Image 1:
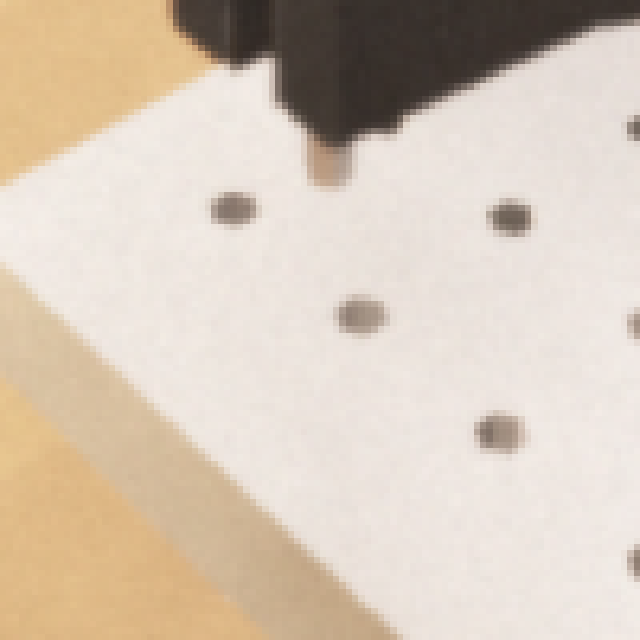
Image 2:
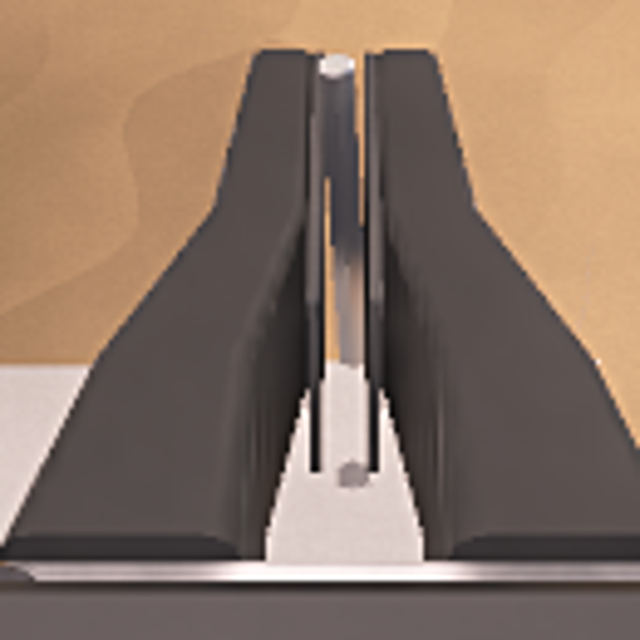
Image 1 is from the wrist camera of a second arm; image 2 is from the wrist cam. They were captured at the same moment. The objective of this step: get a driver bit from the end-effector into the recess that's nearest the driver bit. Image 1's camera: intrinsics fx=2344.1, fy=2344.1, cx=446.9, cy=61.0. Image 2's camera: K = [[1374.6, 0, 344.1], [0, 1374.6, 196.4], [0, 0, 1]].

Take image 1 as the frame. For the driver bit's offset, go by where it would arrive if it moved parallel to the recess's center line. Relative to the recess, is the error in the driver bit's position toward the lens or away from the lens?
Toward the lens
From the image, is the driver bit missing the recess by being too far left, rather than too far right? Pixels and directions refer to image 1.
Yes
